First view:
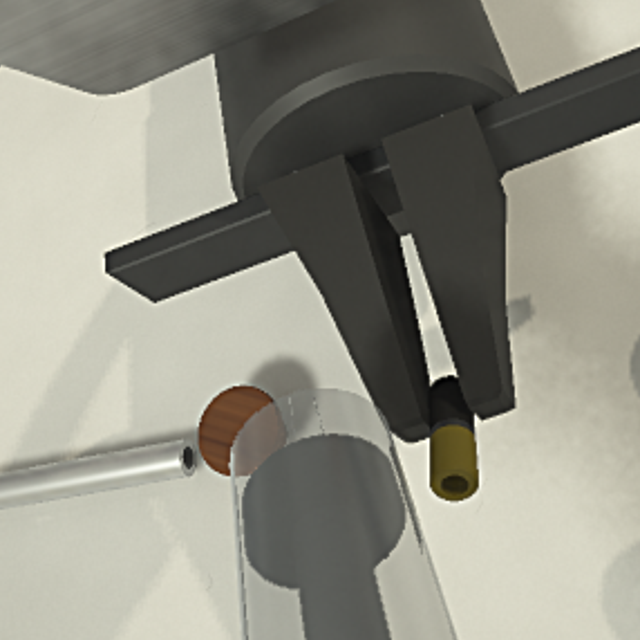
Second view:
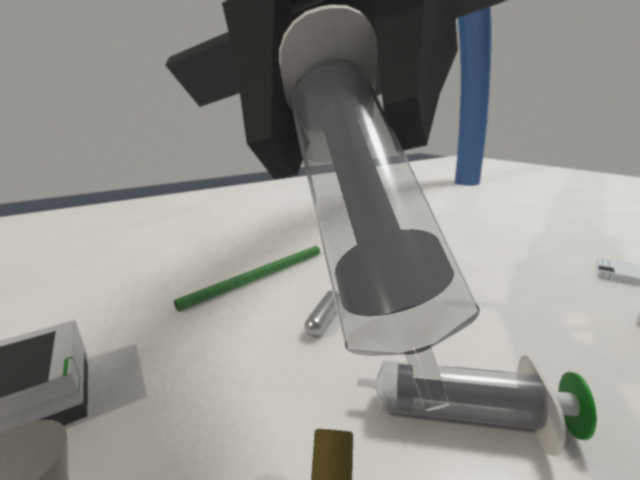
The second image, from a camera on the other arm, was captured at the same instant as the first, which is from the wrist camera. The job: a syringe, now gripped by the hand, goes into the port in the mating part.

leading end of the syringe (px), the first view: [301, 398]
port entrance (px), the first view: [454, 485]
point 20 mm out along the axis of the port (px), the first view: [459, 597]
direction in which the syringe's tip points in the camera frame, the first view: [-0.25, -0.42, 0.87]
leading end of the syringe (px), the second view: [437, 407]
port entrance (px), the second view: [334, 430]
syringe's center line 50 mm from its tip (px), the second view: [355, 169]
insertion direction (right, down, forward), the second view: [-0.07, 0.86, -0.51]
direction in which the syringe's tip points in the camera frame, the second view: [0.18, 0.80, -0.57]
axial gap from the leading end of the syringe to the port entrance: 3.0 mm
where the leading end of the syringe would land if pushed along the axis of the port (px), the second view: [439, 431]
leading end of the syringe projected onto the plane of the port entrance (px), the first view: [304, 385]

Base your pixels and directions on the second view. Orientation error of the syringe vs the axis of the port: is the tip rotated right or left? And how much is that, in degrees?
right, 15 deg

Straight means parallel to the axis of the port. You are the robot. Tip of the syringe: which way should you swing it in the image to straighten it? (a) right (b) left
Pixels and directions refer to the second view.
b

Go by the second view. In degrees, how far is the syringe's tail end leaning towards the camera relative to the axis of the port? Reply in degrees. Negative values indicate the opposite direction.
-3

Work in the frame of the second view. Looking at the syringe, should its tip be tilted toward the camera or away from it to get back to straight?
away

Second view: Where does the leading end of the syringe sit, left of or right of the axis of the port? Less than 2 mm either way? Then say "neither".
right

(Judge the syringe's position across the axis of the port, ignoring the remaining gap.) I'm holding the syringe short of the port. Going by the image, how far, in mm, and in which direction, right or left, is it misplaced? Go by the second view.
17.5 mm, right

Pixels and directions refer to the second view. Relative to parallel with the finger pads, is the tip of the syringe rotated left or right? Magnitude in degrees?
right, 15 deg

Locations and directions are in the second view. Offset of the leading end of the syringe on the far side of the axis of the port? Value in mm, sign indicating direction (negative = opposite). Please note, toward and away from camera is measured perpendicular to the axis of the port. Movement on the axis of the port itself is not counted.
-26.2

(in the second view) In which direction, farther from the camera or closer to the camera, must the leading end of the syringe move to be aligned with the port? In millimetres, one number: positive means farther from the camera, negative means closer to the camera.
26.2
